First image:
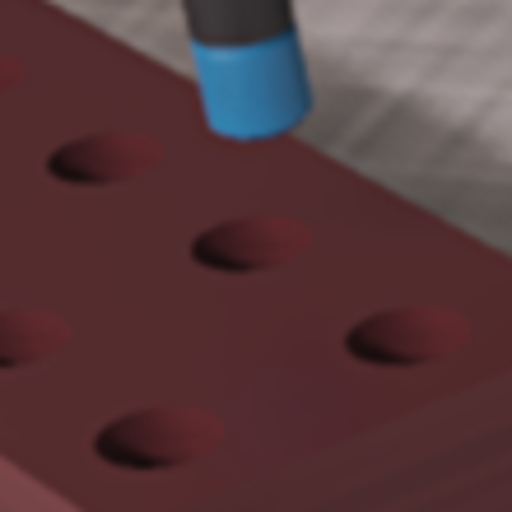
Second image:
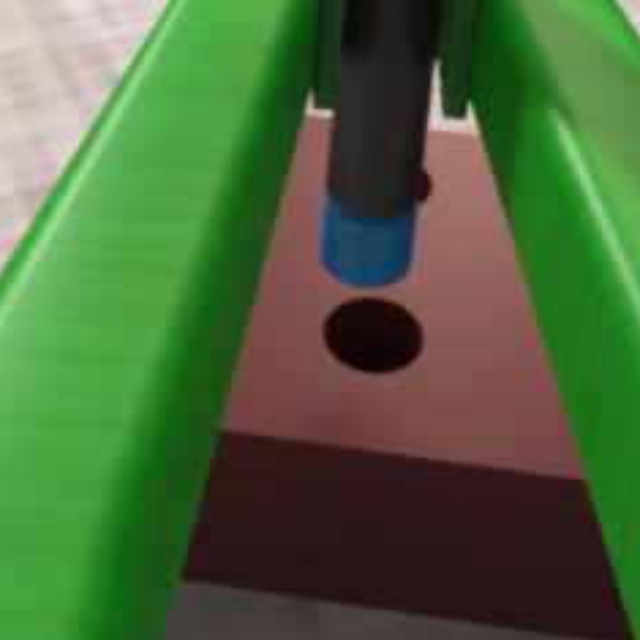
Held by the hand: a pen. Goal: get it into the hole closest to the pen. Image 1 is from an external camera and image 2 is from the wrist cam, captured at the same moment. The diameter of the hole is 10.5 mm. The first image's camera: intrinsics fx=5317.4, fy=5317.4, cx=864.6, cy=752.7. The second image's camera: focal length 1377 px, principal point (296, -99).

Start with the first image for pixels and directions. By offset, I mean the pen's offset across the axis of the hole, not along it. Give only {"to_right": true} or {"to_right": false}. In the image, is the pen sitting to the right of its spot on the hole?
{"to_right": true}
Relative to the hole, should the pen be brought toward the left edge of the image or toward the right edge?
It should be brought toward the left edge.
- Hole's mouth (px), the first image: (250, 243)
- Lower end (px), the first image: (264, 120)
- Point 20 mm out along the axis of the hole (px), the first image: (219, 30)
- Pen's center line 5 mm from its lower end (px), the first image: (252, 68)
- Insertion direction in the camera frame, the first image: [0.07, 0.84, 0.53]
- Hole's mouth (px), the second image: (373, 334)
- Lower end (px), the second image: (364, 264)
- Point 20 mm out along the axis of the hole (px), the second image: (389, 186)
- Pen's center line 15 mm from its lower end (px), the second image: (377, 138)
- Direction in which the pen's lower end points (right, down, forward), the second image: [-0.06, 0.91, 0.41]
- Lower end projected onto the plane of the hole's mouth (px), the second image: (356, 347)
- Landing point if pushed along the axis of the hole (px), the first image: (281, 241)
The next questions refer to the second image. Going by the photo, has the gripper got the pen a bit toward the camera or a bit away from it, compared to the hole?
A bit toward the camera, 2.1 mm.
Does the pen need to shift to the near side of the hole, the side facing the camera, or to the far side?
far
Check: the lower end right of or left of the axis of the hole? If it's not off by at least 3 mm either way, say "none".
none
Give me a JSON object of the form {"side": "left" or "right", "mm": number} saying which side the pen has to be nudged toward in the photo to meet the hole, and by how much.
{"side": "right", "mm": 1.6}
